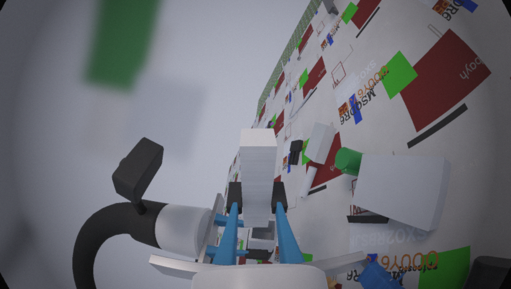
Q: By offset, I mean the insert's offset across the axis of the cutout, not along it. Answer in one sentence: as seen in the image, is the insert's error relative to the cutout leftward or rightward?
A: Its error is leftward.

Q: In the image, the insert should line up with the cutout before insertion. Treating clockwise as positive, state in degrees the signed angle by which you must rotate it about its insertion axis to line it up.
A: +6.6°

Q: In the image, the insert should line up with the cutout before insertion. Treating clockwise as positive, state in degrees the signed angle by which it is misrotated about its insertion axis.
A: -6.6°

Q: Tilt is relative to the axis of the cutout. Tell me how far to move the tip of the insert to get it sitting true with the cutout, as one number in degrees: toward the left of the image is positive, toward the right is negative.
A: 3.6°

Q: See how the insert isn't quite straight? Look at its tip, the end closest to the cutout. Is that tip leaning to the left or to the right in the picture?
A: Right

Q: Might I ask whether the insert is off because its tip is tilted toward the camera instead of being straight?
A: Yes

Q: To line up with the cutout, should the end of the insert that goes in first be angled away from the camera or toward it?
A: away
